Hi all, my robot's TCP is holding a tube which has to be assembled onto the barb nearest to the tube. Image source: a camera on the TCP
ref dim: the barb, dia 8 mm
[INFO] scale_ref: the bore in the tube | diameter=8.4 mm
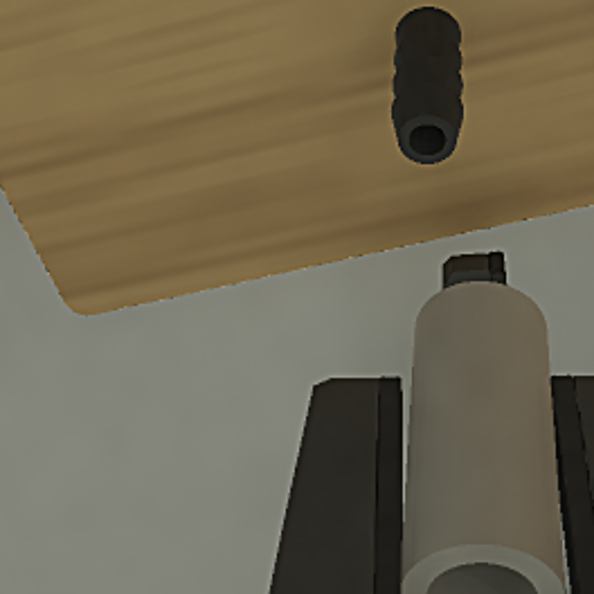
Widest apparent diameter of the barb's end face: 59 px
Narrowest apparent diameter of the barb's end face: 49 px
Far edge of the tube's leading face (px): (480, 379)
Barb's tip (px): (427, 140)
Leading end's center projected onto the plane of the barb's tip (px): (474, 192)
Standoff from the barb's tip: 21.6 mm
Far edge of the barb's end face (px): (427, 164)
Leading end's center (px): (480, 330)
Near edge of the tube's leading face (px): (480, 279)
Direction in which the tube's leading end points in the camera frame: [0.05, -0.51, 0.86]
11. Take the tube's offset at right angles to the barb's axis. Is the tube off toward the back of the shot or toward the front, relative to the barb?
Toward the back
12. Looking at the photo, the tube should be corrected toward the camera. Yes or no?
Yes
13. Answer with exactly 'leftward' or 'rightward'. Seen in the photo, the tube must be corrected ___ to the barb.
leftward
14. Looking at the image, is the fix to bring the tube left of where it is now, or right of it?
The fix is to bring it left.
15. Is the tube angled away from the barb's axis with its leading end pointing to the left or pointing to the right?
Right
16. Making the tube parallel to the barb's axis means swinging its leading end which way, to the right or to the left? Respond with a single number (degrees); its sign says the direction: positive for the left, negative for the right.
2
